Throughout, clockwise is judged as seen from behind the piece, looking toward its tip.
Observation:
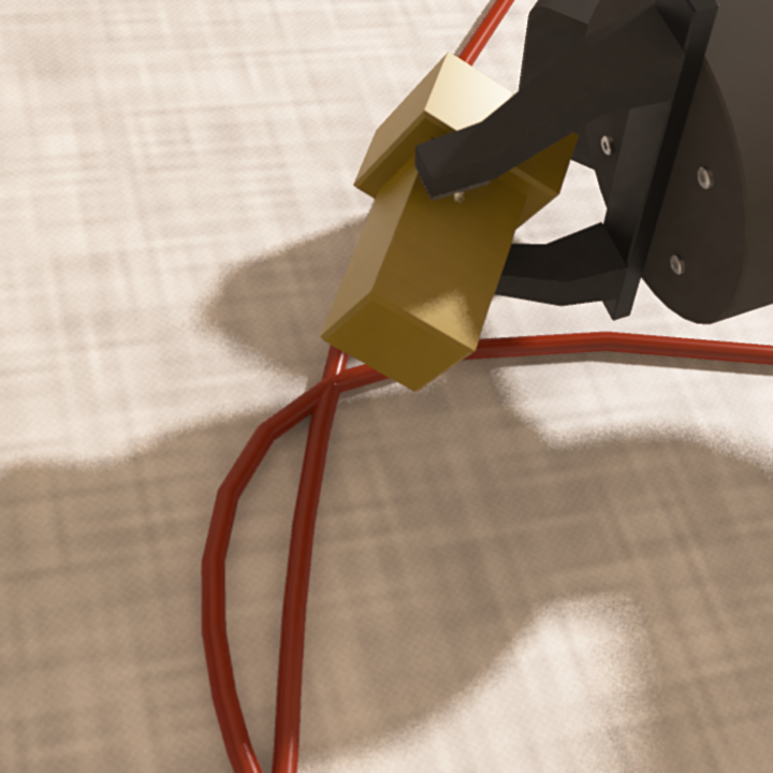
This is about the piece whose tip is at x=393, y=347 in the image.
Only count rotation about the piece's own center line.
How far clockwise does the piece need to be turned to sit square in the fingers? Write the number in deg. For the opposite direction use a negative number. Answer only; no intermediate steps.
27
